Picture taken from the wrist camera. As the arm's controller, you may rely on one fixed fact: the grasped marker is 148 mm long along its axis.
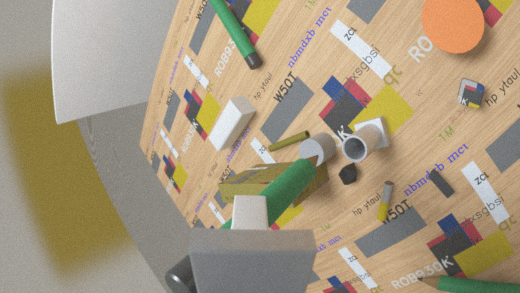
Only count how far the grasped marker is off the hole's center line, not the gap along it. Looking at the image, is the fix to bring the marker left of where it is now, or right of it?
The fix is to bring it right.
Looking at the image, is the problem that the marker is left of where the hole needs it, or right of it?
It's left of it.
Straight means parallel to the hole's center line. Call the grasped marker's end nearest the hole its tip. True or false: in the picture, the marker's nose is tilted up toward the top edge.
True
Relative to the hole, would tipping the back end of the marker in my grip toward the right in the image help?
No
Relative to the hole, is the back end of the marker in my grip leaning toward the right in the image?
Yes
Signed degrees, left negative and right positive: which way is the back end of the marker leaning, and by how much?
+8°
